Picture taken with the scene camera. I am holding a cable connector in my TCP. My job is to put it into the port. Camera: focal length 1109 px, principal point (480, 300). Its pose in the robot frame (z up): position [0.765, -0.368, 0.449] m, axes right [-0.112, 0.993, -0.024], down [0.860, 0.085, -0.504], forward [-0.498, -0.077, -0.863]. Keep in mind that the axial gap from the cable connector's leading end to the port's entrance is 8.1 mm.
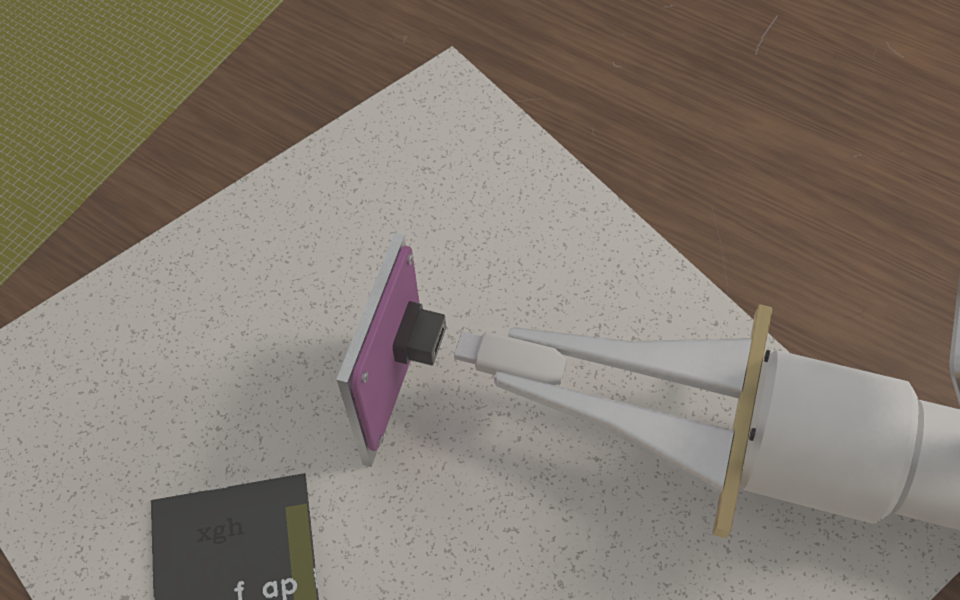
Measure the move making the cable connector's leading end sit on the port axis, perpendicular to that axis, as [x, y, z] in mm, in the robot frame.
[0.0, 0.0, 0.0]
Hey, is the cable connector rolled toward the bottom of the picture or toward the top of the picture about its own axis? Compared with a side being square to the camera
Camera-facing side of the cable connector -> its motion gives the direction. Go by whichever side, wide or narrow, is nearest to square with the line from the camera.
Up
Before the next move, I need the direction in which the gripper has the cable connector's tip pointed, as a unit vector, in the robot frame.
[-0.17, -0.99, 0.00]
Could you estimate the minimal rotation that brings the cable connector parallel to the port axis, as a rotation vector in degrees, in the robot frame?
[0, 0, 0]
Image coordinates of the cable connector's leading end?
(457, 345)
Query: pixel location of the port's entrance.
(439, 340)
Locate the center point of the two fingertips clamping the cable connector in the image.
(502, 355)
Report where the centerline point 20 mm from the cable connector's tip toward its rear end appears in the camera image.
(504, 356)
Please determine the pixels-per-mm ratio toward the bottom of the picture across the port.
2.4
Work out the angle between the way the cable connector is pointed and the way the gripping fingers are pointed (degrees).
0
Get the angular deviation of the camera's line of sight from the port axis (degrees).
79
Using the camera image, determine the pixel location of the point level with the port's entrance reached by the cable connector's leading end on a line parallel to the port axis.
(439, 340)
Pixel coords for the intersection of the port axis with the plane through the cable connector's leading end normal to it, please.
(457, 345)
